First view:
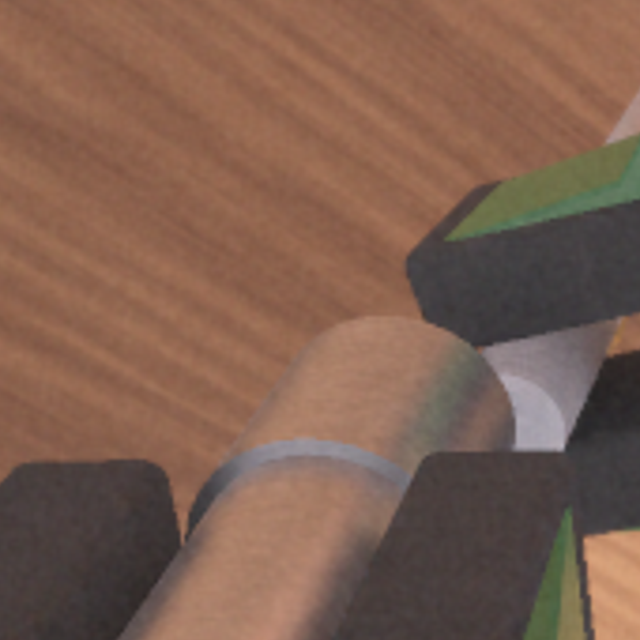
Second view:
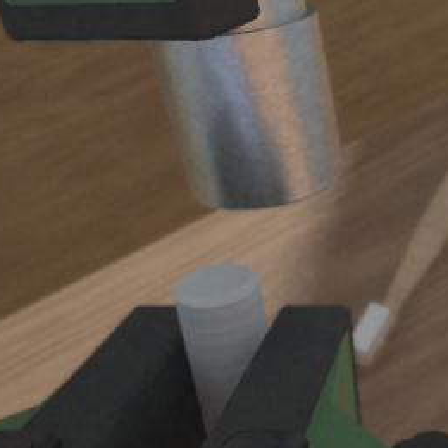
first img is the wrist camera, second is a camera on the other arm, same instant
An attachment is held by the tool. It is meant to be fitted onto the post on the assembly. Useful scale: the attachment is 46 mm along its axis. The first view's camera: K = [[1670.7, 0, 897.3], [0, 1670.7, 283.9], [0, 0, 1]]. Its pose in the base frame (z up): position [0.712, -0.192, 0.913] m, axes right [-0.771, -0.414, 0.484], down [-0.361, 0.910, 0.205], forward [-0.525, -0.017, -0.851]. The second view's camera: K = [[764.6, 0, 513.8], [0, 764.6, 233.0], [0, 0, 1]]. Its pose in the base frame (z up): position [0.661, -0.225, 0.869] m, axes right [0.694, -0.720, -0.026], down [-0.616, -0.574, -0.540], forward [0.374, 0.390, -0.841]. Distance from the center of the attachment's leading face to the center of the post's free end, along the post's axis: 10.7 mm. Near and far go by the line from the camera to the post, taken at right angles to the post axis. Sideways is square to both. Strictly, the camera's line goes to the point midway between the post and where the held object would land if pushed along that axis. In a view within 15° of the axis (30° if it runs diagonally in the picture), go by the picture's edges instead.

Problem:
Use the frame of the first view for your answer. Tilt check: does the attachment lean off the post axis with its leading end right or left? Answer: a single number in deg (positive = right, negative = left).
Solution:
-3.1
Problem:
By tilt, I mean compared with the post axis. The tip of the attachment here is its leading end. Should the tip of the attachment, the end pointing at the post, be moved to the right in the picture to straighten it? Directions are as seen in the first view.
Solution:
Yes
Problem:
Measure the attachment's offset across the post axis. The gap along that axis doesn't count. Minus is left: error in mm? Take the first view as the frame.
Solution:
-6.5 mm
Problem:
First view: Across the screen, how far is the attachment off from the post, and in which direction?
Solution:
6.5 mm to the left
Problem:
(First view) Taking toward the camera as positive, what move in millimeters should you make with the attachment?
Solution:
-3.1 mm
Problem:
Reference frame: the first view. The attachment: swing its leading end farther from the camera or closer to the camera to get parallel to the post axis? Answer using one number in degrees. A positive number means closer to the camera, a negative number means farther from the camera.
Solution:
-1.7
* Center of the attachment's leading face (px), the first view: (398, 420)
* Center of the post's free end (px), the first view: (502, 434)
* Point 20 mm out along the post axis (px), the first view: (425, 575)
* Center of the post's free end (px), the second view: (215, 279)
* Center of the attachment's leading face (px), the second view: (270, 179)
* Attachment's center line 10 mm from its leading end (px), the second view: (248, 85)
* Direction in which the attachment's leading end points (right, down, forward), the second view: [0.06, 0.88, 0.47]
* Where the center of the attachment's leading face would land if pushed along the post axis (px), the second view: (284, 269)
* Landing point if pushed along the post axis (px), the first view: (442, 357)
